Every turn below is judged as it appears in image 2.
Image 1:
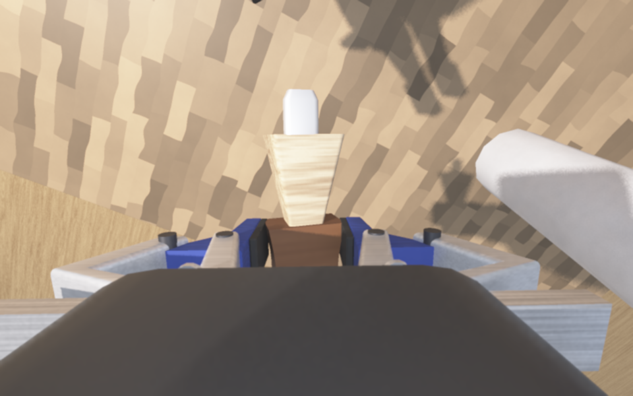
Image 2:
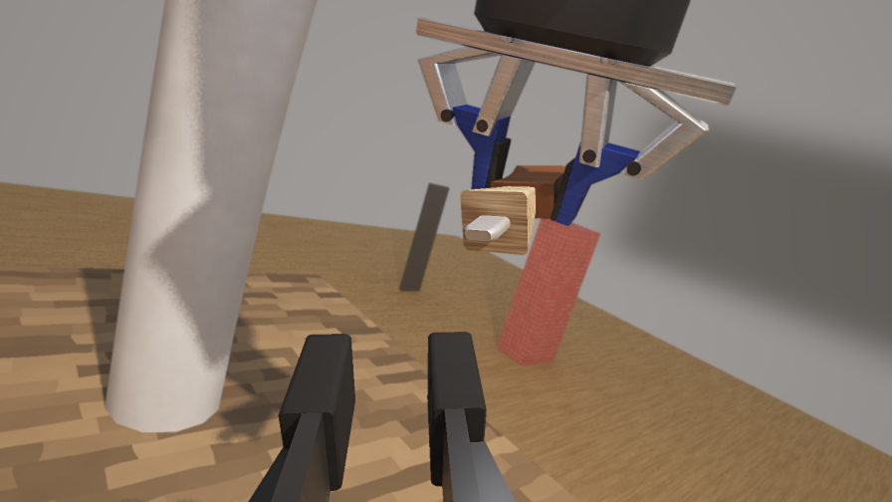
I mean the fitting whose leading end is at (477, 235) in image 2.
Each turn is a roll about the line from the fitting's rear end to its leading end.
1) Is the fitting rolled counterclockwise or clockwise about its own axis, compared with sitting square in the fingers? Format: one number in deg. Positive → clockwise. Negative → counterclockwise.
-16
